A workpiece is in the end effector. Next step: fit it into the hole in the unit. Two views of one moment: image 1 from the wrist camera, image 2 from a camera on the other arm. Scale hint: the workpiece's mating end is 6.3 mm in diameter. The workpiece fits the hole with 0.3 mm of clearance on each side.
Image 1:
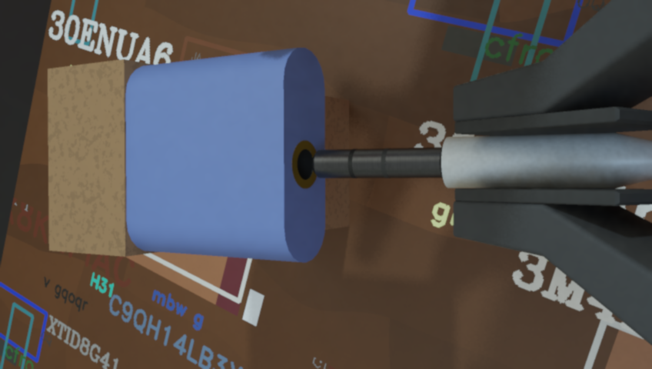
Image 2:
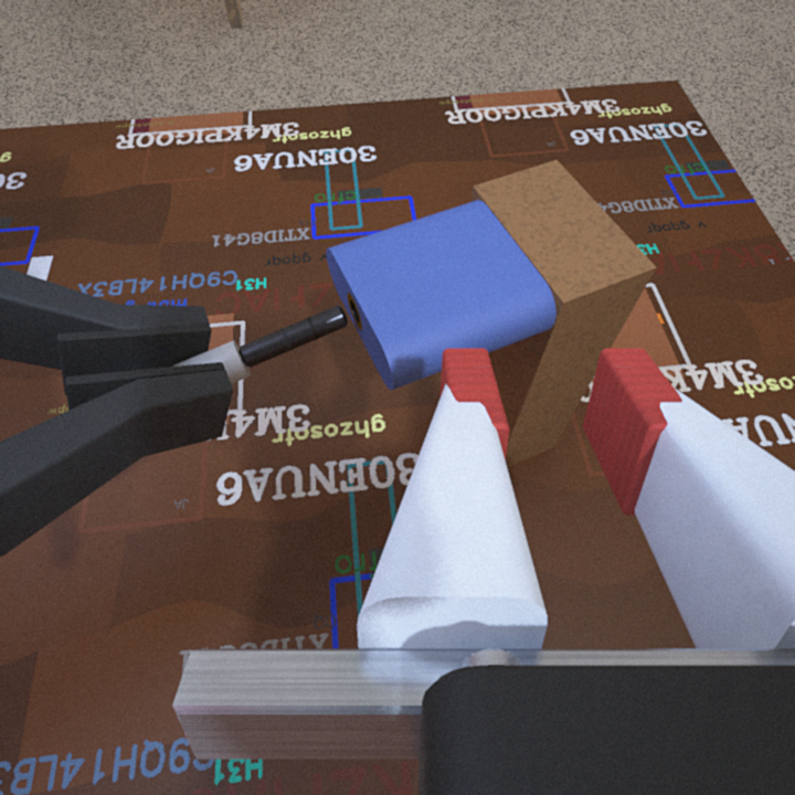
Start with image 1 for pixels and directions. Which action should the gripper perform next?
Swing the workpiece's back end 6 degrees toward the viewer, pivoting on its leading end. Then push it straight in.
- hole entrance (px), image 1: (305, 164)
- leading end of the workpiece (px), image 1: (316, 164)
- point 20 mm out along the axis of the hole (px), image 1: (385, 163)
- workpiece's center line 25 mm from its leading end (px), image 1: (424, 162)
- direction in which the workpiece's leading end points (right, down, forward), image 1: [-0.91, 0.00, 0.42]
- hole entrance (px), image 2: (354, 311)
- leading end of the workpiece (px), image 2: (344, 314)
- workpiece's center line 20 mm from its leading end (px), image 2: (276, 343)
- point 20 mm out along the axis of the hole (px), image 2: (285, 335)
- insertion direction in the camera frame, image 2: [0.91, -0.36, 0.20]
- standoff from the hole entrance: 3 mm
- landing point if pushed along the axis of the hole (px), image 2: (354, 311)
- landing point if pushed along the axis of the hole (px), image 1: (305, 164)
